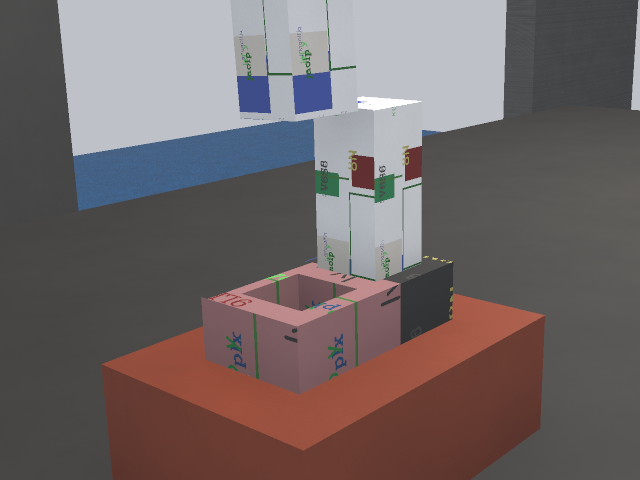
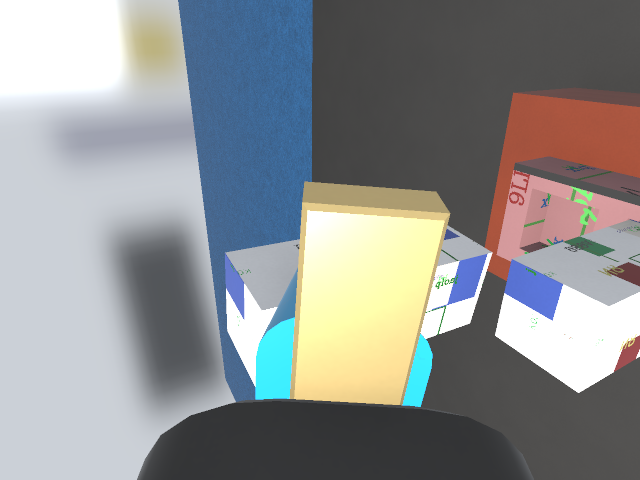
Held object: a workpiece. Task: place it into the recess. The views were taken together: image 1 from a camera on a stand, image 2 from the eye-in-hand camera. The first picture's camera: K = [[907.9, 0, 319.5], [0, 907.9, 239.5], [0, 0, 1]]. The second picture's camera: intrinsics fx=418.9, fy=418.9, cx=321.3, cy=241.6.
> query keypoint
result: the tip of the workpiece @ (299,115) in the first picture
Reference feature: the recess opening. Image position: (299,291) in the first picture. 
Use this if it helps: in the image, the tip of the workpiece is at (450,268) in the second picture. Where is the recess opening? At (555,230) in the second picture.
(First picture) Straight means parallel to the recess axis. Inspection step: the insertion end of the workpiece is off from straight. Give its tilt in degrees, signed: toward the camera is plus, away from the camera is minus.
2°

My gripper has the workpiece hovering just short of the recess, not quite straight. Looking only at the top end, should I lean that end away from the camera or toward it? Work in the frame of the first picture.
Toward the camera.

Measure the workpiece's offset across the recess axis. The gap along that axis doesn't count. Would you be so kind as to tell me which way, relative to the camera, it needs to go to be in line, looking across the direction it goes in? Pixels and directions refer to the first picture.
Toward the camera

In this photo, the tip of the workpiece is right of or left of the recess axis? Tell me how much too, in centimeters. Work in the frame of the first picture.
0.2 cm right

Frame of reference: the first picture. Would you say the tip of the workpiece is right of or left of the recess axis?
Right

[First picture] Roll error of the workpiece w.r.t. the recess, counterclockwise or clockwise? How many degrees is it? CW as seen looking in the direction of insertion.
5° clockwise

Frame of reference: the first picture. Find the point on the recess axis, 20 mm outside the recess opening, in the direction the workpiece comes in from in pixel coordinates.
(297,234)

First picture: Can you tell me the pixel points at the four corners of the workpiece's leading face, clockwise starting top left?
(240,118), (302,109), (358,111), (295,121)

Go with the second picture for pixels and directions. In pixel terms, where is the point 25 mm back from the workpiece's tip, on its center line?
(391,283)

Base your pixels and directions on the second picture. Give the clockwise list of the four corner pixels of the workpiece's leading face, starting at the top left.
(432,215), (492,252), (470,323), (417,280)

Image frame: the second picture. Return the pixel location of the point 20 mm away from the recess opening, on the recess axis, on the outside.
(521,241)

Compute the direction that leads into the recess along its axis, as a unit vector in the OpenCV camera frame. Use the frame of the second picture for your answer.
[0.88, -0.21, 0.43]

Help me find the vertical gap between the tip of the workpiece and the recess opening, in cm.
5.9

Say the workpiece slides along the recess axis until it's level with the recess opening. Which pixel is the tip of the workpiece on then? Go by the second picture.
(561,232)

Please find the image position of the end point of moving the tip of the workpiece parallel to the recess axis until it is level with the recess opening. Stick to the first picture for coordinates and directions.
(304,289)

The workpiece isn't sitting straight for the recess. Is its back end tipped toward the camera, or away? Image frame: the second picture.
Toward
